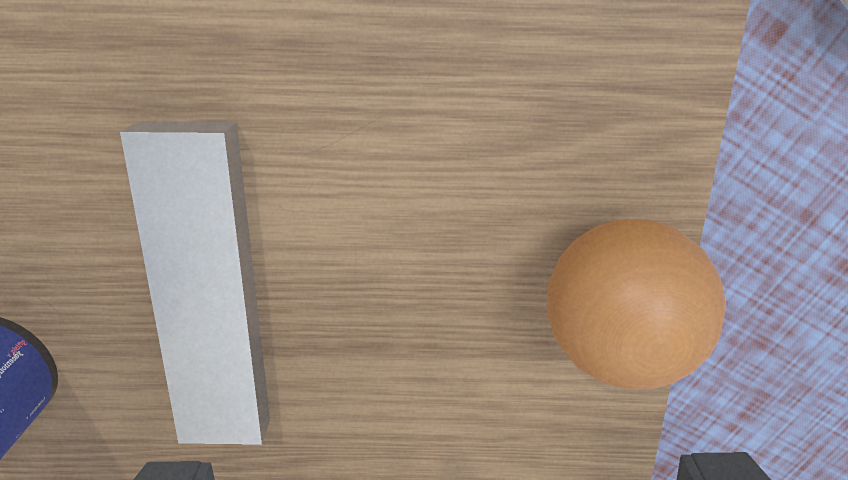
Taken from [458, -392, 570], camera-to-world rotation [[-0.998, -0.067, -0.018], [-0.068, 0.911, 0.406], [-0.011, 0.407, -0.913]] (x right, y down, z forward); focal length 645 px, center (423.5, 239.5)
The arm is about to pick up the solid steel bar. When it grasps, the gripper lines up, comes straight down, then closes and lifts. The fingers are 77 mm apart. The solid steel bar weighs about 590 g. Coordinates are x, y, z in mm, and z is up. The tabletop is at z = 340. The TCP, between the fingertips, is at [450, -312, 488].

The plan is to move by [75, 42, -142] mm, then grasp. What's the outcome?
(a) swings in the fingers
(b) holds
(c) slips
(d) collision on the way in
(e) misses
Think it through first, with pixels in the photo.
Open fingertips: [140, 281] and [335, 276]
Their height above the table: 6 mm
Way in: clear.
The fingers overlap it by 10 mm from their tips.
Width at the pads: 36 mm
Once gripped, the pads press on it head-on.
Weight: about 590 g
Center of mass: [205, 295], 6 mm horizontally from the middle of where it's gripped
The pads can hold that.
Answer: b
